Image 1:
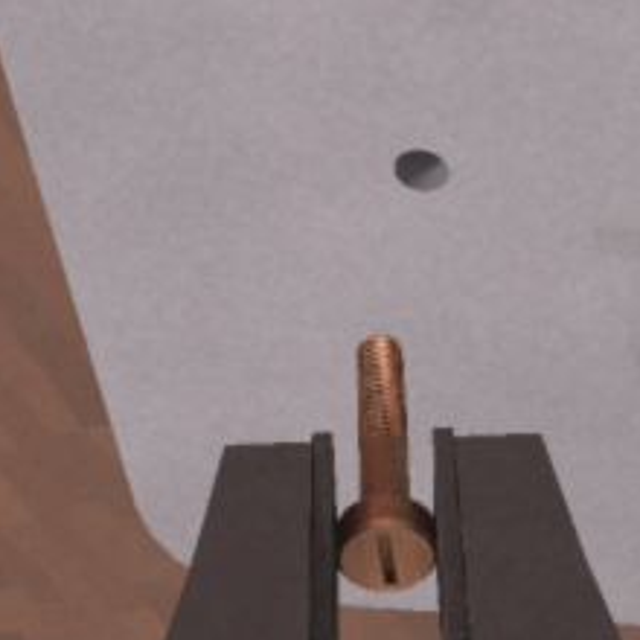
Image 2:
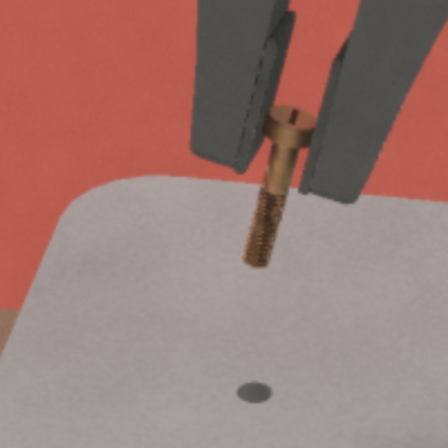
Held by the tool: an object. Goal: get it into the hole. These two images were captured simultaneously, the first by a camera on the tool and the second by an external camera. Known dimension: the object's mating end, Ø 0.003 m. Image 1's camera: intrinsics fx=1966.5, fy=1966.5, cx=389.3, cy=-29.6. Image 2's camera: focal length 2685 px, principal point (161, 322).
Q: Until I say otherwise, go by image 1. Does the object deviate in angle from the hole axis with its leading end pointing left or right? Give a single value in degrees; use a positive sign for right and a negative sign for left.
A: -9
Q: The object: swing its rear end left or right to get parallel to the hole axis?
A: Left
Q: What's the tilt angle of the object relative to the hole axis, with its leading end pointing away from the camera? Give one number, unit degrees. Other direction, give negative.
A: 9
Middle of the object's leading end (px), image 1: (379, 351)
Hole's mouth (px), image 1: (421, 170)
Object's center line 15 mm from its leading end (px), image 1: (386, 530)
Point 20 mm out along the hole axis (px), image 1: (374, 393)
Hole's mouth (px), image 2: (254, 392)
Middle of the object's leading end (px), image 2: (255, 262)
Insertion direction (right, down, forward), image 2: [0.00, 0.83, 0.56]
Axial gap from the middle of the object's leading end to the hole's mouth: 16.6 mm
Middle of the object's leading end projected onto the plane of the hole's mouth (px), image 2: (252, 392)
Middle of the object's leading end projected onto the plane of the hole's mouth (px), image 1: (418, 170)
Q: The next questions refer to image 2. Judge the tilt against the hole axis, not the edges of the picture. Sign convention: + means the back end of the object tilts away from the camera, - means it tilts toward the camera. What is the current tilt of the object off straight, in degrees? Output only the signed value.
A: +5
